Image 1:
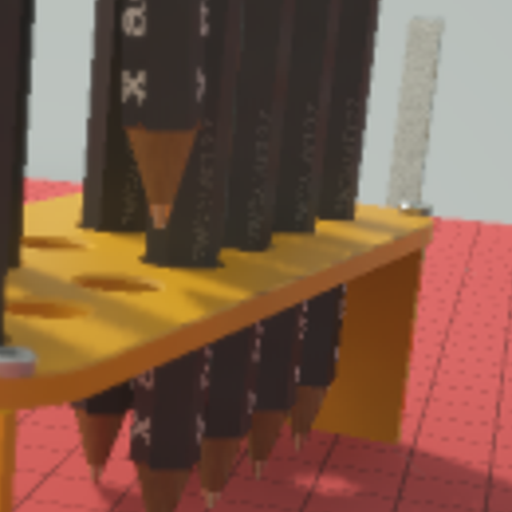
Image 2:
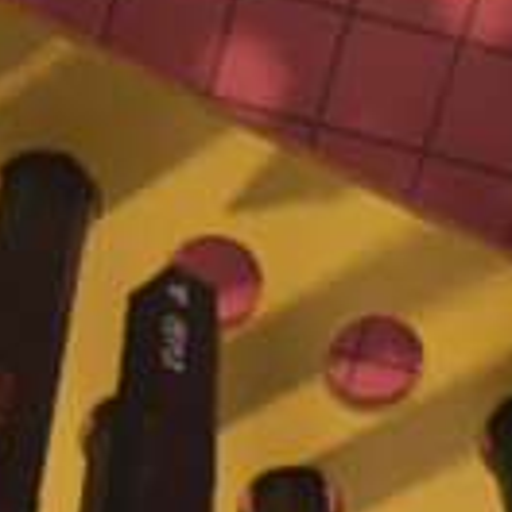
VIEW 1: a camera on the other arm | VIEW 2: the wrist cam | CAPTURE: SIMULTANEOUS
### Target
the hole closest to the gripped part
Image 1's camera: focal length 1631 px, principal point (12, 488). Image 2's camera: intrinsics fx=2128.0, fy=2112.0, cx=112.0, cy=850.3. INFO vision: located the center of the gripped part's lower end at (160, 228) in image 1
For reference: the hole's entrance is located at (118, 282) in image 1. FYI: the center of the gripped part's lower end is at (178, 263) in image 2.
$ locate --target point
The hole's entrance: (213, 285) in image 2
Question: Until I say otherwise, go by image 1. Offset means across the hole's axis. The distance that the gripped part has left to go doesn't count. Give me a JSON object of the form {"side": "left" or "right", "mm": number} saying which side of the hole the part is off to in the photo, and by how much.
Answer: {"side": "right", "mm": 5.0}

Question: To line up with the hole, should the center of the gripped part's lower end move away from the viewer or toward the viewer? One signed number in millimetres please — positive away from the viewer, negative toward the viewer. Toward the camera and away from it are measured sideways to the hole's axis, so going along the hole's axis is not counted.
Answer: -3.9

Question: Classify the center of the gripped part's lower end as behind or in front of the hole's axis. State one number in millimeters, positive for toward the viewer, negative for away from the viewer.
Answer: -3.9

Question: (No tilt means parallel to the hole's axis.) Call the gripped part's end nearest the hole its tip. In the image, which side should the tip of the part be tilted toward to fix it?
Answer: Left

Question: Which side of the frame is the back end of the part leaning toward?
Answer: Left
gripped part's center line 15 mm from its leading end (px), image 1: (162, 114)
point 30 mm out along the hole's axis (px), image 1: (135, 51)
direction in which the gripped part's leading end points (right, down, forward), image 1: [0.01, 0.95, 0.30]
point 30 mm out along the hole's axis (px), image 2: (209, 391)
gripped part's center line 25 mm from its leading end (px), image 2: (170, 364)
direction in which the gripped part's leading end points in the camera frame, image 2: [0.05, -0.63, 0.78]
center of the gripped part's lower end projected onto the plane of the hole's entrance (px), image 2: (180, 241)
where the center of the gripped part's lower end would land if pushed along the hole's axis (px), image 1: (155, 279)

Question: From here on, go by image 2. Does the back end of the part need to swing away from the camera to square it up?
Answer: No

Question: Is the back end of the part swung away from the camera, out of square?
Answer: Yes
